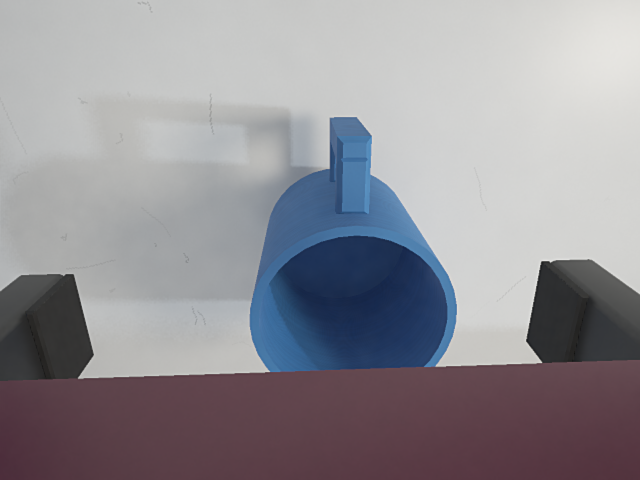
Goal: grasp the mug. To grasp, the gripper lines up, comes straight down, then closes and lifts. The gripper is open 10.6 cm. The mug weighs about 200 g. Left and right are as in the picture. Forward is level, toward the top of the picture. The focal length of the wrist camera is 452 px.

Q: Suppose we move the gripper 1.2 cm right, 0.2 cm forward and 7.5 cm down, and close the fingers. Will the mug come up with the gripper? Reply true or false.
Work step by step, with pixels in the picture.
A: Open fingertips: (201, 205) and (474, 199)
Their height above the table: 5.8 cm
Way in: clear.
The fingers overlap it by 2.5 cm from their tips.
Width at the pads: 4.9 cm
Once gripped, the pads press on it head-on.
Weight: about 200 g
Center of mass: (343, 254), 2.9 cm horizontally from the middle of where it's gripped
The pads can hold that.
Answer: true

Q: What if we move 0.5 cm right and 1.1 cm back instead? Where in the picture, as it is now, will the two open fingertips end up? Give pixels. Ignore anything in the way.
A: (113, 355) and (541, 341)

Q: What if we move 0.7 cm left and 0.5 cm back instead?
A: (60, 335) and (500, 321)
